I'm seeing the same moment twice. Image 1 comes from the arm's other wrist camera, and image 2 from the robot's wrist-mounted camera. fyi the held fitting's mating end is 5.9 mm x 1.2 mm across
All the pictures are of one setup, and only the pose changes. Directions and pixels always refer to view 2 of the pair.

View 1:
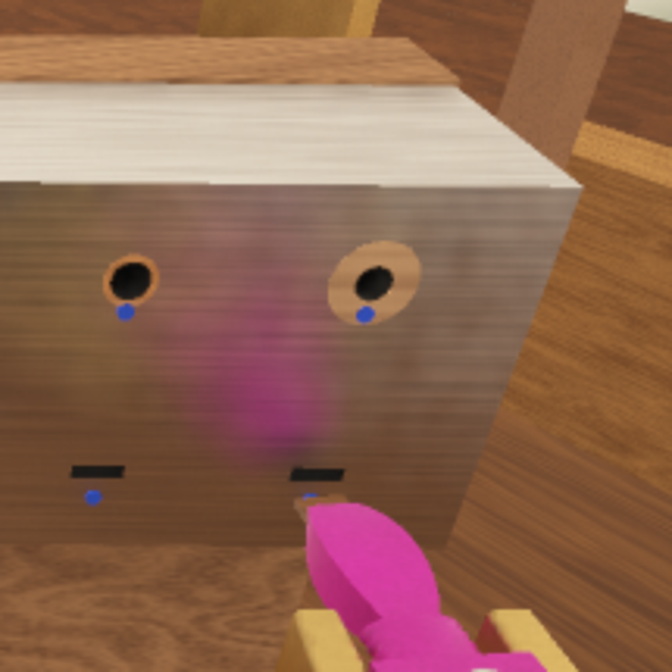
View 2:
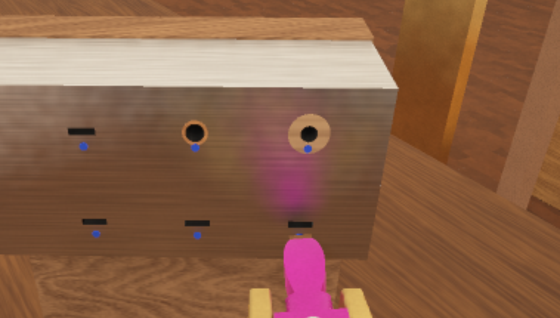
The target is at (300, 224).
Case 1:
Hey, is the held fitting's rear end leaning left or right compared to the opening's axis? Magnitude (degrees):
0 deg
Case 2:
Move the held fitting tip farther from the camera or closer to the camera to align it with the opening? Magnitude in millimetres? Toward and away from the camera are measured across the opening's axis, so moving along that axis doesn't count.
2.0 mm closer
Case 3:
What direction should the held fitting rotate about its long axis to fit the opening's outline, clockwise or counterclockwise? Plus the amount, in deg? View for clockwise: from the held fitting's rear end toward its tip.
7 deg clockwise
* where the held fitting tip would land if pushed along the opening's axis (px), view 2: (299, 231)
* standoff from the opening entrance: 2.8 mm

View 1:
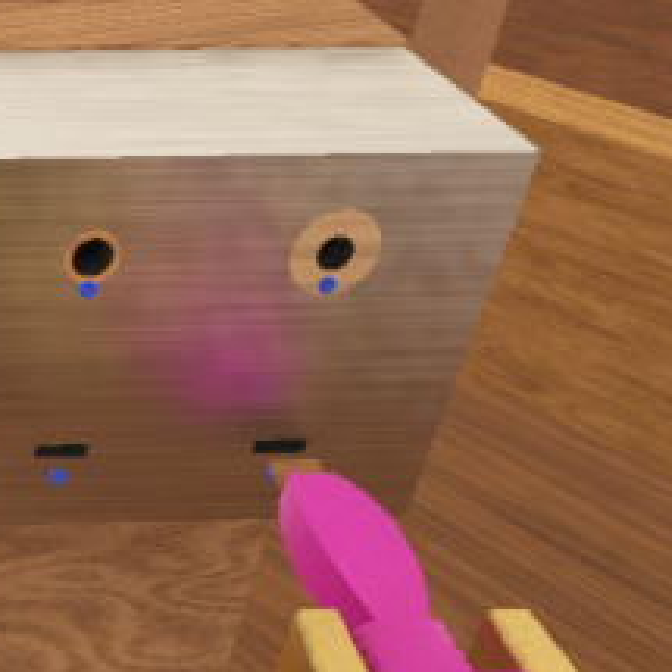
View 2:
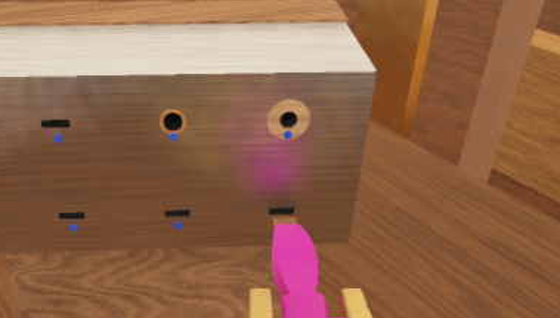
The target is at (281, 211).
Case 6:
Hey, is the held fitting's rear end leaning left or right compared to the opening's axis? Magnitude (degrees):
0 deg
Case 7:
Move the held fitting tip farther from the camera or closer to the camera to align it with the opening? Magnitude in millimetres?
0.2 mm closer
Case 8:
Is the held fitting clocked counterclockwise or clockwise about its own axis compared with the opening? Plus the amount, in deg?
0 deg
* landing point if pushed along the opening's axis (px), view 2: (282, 211)
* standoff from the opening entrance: 3.9 mm

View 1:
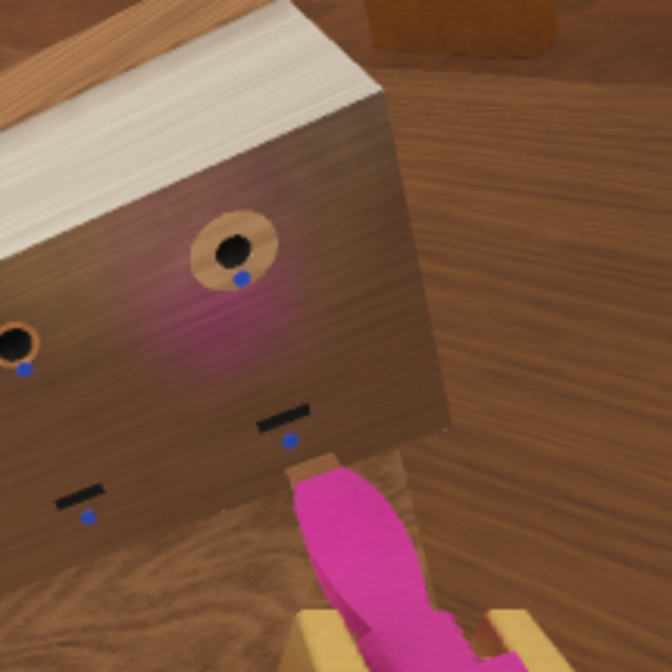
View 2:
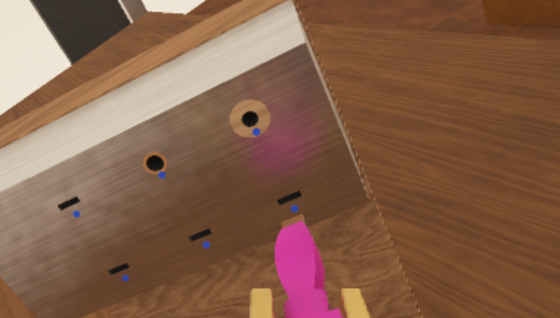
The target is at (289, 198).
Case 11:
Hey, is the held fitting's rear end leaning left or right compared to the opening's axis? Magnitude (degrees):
0 deg
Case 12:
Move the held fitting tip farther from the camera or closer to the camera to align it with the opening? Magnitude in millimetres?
0.2 mm farther
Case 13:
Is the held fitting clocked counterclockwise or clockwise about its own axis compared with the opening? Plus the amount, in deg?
0 deg
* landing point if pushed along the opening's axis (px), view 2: (288, 197)
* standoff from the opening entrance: 11.2 mm

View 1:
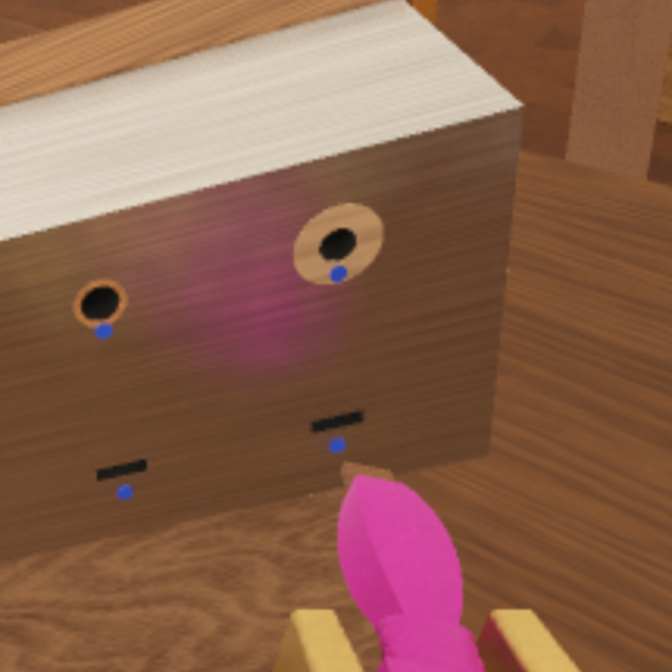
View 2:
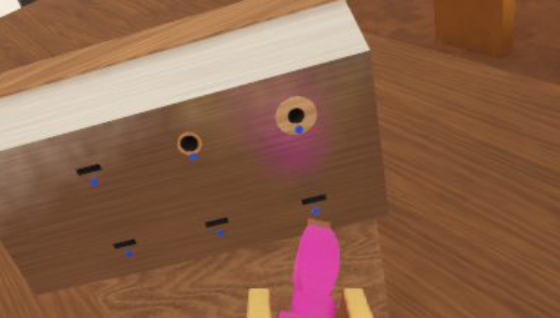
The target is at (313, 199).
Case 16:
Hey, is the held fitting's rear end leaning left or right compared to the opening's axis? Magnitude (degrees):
8 deg left
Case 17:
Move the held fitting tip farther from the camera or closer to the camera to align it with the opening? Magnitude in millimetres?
0.2 mm farther
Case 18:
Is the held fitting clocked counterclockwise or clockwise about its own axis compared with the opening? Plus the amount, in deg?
23 deg clockwise
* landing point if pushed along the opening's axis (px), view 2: (313, 199)
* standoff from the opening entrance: 10.8 mm

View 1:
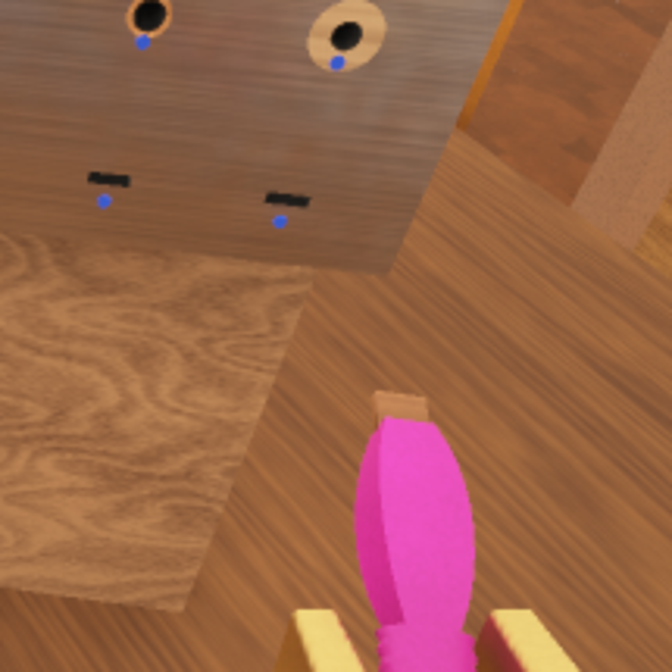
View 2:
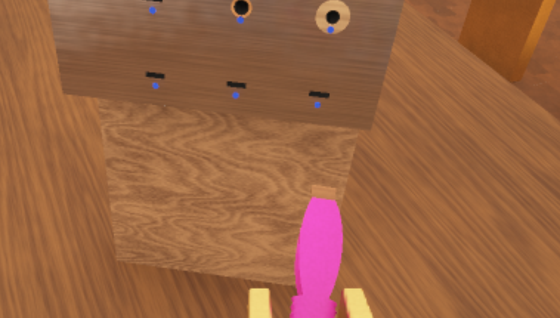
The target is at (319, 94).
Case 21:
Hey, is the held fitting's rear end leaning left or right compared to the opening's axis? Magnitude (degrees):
1 deg left
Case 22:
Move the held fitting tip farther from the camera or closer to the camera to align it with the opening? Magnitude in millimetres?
11.7 mm farther
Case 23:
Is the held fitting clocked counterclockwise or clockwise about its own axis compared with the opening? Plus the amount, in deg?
2 deg clockwise
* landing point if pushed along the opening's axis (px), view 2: (332, 61)
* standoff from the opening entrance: 65.1 mm
